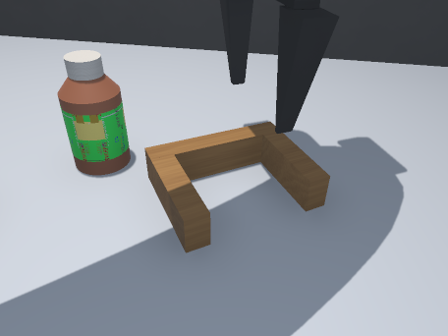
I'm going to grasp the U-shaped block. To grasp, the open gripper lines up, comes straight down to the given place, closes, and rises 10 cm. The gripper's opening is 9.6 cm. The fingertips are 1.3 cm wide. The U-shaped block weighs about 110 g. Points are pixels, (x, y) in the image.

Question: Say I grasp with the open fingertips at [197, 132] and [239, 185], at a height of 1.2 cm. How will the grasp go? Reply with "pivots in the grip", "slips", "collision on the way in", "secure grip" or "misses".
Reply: secure grip
